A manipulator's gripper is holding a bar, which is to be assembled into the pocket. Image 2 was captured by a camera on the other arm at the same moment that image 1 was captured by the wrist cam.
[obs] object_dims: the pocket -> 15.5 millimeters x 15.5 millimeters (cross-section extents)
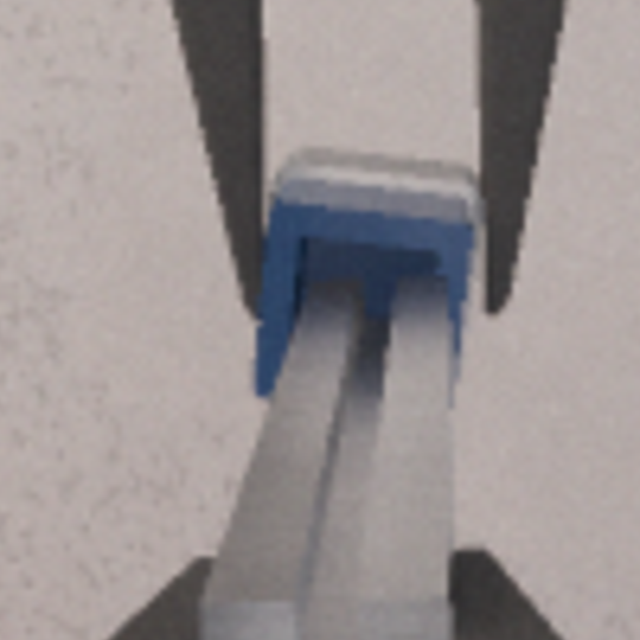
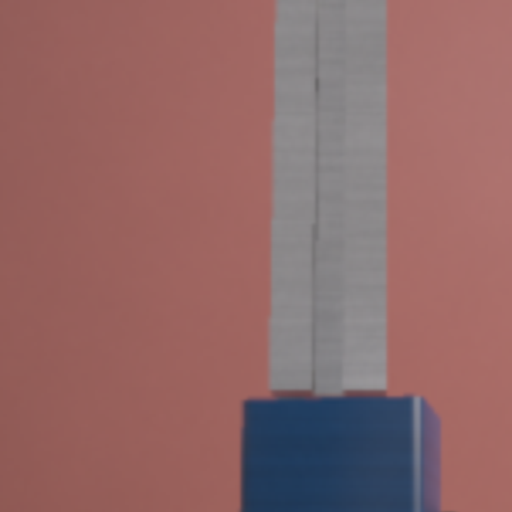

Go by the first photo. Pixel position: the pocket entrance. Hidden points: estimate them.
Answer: (361, 312)
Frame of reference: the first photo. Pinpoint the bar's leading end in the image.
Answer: (382, 345)
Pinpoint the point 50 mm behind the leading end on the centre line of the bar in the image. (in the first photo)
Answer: (366, 458)
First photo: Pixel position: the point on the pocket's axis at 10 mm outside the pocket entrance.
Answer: (358, 329)
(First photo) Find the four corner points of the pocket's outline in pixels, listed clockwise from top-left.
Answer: (299, 235), (438, 251), (422, 387), (285, 371)
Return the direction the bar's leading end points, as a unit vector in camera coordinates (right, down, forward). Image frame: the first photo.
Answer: [0.00, -0.18, 0.98]
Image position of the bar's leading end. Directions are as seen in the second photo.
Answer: (330, 398)
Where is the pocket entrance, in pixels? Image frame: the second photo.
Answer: (346, 410)
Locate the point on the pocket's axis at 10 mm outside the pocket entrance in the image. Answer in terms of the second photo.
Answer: (346, 335)
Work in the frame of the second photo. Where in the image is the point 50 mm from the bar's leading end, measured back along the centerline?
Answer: (333, 47)
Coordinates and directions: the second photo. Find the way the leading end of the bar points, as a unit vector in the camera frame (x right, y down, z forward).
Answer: [0.00, 0.99, -0.15]
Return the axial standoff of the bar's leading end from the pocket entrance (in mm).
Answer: 2.1 mm
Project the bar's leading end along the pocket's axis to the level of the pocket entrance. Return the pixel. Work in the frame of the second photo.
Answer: (330, 413)
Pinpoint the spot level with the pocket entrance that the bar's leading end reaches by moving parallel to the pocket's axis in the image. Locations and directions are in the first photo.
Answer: (383, 341)
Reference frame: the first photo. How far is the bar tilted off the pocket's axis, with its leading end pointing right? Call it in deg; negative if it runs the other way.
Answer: 0
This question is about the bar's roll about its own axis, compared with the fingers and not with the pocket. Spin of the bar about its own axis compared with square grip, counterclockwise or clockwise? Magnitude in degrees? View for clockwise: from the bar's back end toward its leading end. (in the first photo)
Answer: 0°
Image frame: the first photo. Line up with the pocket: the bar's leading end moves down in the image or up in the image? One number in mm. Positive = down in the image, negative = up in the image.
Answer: -3.3
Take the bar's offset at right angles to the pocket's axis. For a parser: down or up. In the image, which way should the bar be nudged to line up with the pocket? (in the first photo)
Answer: up
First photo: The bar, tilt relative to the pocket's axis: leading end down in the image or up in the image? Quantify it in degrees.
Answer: 0°
